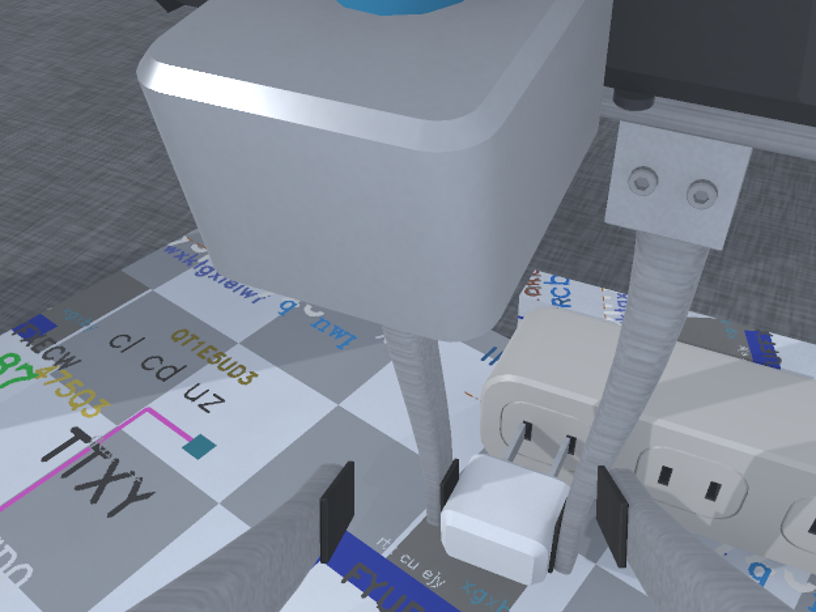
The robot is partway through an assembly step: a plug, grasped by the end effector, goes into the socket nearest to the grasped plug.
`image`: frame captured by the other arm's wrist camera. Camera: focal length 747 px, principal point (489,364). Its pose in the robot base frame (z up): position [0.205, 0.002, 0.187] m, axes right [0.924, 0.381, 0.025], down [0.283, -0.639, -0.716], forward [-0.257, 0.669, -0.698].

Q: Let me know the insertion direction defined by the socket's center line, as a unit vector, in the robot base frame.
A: [0.00, 1.00, 0.00]
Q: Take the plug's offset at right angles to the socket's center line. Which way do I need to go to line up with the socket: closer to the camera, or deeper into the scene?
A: Deeper into the scene.
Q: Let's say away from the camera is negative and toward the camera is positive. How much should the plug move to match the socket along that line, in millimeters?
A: -2 mm
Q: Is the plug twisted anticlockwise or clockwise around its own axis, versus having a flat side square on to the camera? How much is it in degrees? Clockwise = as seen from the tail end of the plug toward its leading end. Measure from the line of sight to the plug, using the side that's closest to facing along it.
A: Anticlockwise, 12°
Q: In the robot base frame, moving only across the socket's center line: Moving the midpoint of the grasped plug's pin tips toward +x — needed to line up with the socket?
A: Yes
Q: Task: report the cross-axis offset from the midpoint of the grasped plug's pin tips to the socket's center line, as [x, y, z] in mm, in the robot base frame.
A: [0.7, 0.0, -2.0]
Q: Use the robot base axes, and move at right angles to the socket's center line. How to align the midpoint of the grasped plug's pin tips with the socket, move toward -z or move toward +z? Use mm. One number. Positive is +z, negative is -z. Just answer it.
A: -2
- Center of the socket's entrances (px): (548,437)
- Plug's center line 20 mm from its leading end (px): (518,491)
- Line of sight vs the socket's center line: 51°
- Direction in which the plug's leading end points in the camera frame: [0.38, -0.64, 0.67]
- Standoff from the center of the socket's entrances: 2 mm
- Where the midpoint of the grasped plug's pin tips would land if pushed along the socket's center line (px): (546,432)
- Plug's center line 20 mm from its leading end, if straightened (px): (518,491)
